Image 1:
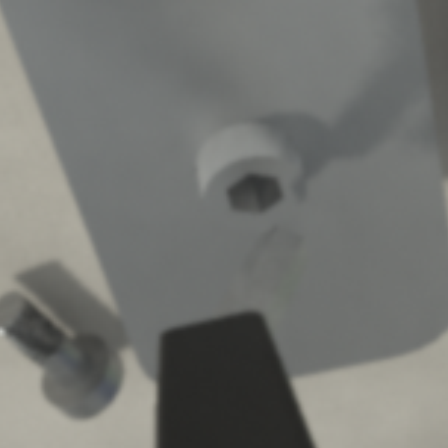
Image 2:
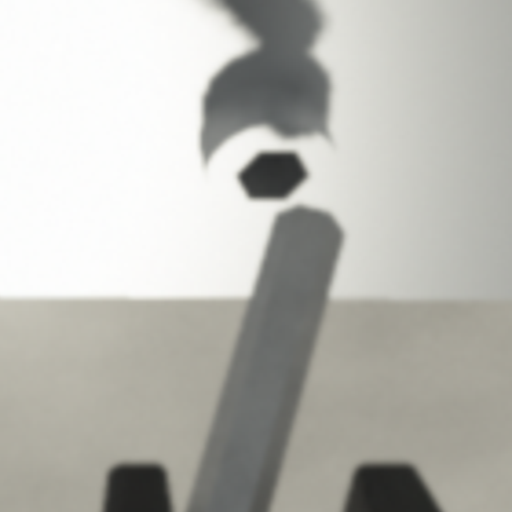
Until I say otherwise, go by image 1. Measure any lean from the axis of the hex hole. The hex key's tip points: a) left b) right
b
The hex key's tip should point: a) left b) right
a
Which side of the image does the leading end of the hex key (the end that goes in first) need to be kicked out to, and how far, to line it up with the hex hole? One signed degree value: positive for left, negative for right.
21°
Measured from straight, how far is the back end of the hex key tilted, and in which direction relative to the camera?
22°, toward the camera
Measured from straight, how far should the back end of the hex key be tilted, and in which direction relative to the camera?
22°, away from the camera
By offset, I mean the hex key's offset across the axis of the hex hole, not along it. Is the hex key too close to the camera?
No.
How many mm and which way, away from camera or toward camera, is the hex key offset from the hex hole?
2.0 mm away from the camera.
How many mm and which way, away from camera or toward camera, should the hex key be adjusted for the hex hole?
2.0 mm toward the camera.
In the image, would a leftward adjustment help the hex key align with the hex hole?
Yes
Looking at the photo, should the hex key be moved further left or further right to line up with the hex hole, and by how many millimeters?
Further left, 1.8 mm
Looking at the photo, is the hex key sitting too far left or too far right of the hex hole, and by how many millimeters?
Too far right, 1.8 mm
